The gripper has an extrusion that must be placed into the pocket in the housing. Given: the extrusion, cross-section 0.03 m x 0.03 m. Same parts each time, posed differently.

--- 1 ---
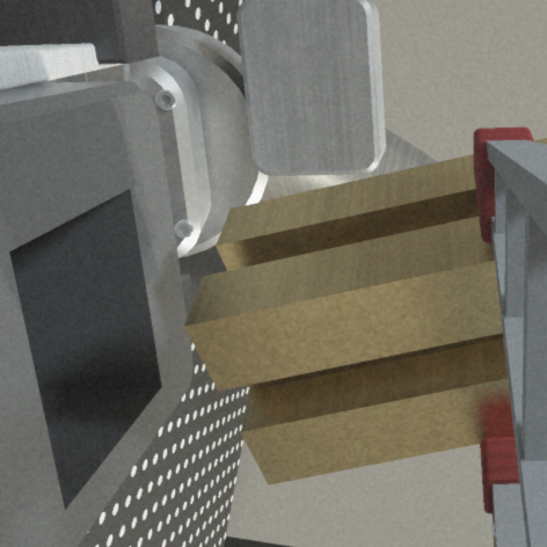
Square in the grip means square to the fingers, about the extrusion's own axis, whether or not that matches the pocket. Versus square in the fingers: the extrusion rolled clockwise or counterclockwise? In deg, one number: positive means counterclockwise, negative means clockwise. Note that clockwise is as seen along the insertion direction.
8
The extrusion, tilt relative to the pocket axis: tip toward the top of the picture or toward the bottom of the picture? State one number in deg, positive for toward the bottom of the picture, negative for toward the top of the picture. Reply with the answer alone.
10
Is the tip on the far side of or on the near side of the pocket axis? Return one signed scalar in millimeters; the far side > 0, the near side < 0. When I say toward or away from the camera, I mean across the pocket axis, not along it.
15.0
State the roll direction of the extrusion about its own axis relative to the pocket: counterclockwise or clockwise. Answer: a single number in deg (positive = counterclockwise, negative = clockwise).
16
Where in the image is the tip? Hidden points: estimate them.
(248, 341)

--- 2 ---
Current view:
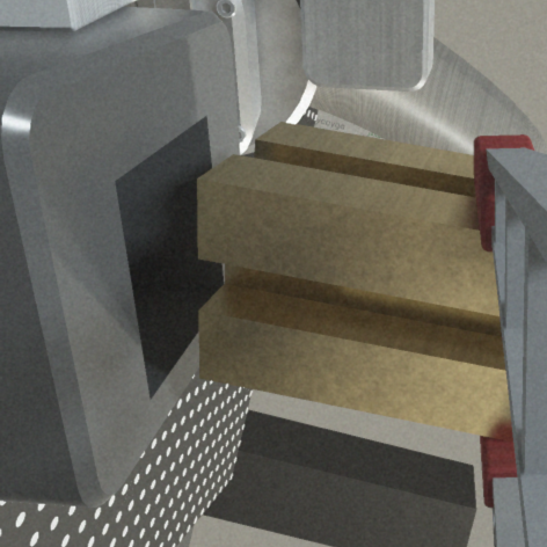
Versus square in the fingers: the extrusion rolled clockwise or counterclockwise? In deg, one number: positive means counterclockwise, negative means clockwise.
-1
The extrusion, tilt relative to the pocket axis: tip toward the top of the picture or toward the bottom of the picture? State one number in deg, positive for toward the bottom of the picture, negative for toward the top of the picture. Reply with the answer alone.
-7
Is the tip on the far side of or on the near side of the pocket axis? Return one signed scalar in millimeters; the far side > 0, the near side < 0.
2.8
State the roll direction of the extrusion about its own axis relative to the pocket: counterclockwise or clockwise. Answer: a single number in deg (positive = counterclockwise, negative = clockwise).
0
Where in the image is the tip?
(242, 242)

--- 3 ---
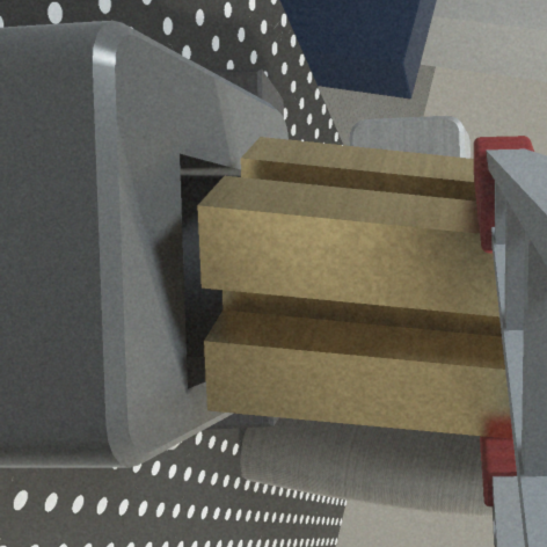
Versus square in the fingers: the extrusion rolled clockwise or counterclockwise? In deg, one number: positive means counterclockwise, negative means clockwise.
0
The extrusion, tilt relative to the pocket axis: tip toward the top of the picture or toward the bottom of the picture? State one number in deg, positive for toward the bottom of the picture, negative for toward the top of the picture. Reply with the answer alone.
-7
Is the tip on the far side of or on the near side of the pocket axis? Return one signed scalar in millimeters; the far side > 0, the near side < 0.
-7.1
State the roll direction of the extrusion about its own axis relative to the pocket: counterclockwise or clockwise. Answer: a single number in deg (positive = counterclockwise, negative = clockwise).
24
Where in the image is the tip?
(235, 264)

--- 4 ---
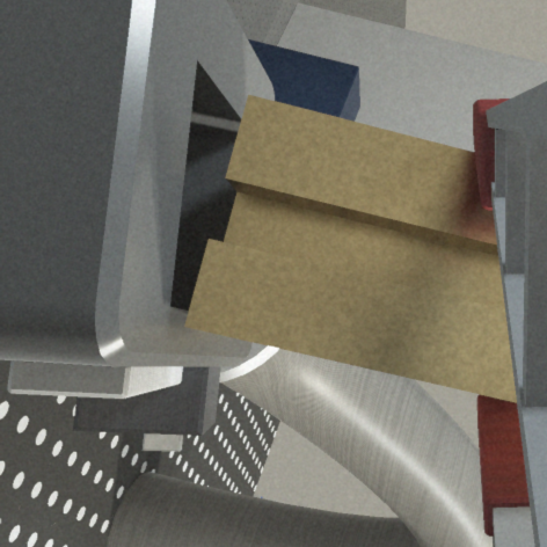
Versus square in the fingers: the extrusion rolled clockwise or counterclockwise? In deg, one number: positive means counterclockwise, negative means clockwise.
-32
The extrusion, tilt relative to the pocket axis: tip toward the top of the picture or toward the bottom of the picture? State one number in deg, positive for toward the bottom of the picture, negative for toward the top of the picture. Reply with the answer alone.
-10
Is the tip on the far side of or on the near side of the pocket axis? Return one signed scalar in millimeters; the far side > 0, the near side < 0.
-2.7
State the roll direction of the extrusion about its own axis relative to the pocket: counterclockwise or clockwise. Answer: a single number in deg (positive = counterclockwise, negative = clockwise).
1
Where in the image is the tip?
(238, 227)
